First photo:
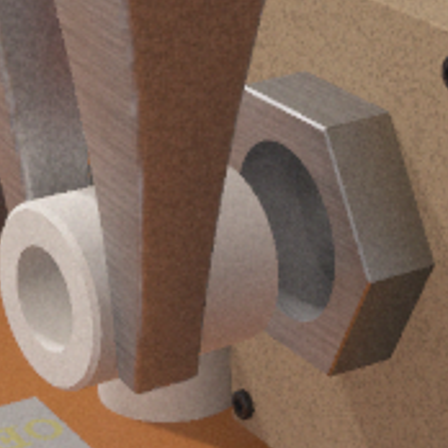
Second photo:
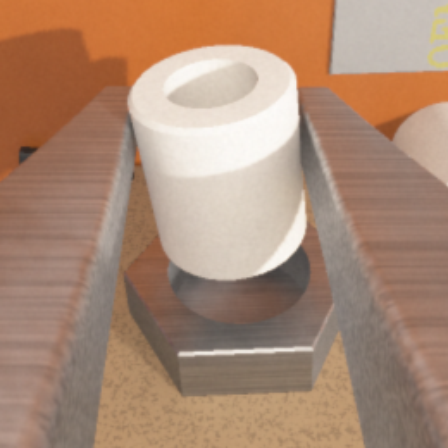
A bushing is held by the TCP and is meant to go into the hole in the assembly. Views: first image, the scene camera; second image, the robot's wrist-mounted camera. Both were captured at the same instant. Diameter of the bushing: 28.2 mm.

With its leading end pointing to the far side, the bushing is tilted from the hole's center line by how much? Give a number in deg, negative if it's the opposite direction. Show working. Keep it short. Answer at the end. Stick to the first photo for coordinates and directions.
If it were straight, the bushing would be seen about 63° from end-on
It's seen about 58° from end-on
Its back end leans 63 - 58 = 5° to the near side, so its leading end points to the far side
Answer: 5
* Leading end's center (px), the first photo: [223, 250]
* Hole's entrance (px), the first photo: [284, 231]
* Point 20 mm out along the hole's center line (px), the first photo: [171, 261]
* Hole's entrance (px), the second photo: [238, 266]
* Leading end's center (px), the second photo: [232, 223]
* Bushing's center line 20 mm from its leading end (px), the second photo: [219, 139]
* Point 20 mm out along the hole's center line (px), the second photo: [236, 187]
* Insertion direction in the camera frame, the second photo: [0.05, 0.87, 0.49]
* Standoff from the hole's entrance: 11.5 mm
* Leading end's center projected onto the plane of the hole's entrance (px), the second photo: [233, 267]
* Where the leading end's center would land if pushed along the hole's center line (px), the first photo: [288, 232]
